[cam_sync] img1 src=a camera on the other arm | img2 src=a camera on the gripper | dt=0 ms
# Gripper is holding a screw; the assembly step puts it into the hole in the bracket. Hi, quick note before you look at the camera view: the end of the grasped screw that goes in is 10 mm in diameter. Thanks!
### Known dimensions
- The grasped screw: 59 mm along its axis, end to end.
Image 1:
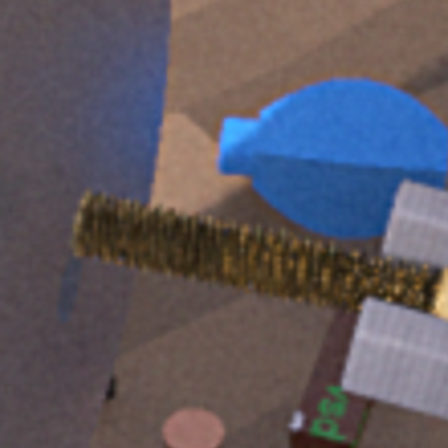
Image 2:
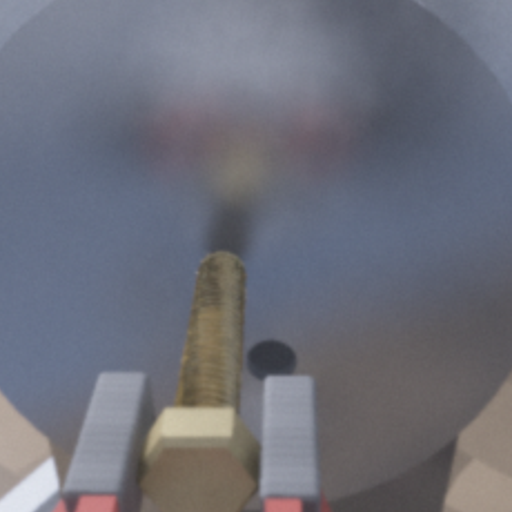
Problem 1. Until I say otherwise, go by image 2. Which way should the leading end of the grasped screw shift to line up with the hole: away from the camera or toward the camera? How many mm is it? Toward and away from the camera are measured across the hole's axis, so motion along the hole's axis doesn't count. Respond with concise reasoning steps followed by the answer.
Image 2: tip at [222, 273], hole at [271, 361]
Image 1: tip at [81, 222], hole at [69, 288]
Let g be the gap along the axis, d the offset away from image 2's camera, and s the offset to the right in image 2
s ≈ -12.0 mm
In image 2 it looks -17.3 mm out along the axis: 0.55 g + 0.84 d + 0.06 s = -17.3
In image 1 it looks -0.2 mm out along the axis: 0.97 g + 0.16 d + 0.18 s = -0.2
Solving: g = 5.9 mm, d = -23.6 mm
Answer: Away, 23.6 mm
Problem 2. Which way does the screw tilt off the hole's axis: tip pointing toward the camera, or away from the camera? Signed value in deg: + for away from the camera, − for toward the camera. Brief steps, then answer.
If it were straight, the screw would be seen about 26° from end-on
It's seen about 28° from end-on
Its tail end leans 28 - 26 = 2° away from the camera, so its tip points toward the camera
Answer: -2
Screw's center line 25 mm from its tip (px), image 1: [251, 259]
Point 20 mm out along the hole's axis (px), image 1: [191, 314]
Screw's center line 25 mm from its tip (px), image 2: [214, 342]
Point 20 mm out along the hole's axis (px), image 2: [269, 415]
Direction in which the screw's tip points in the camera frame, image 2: [-0.02, -0.61, 0.79]
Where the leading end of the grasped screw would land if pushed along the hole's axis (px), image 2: [224, 260]
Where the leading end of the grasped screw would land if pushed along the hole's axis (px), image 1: [41, 214]
